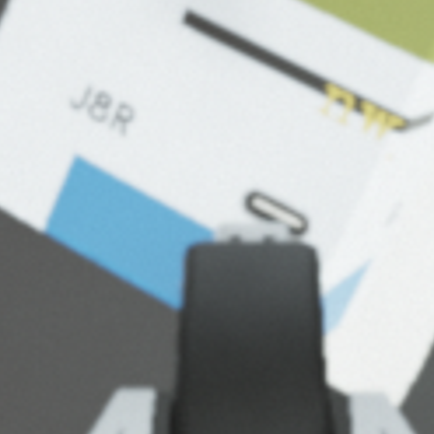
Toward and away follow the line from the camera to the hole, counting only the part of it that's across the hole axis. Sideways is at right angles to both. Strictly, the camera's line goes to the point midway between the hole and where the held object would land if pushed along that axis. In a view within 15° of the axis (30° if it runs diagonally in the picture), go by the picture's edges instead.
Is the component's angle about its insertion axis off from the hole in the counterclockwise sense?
Yes.
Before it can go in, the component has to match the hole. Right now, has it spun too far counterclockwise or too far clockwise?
counterclockwise
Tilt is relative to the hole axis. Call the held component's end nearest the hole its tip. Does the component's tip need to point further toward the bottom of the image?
Yes
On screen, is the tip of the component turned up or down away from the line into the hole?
up
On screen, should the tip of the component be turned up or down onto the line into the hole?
down
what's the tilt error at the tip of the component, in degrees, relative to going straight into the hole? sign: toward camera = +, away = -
-3°
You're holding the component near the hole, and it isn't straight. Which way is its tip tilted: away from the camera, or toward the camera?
away
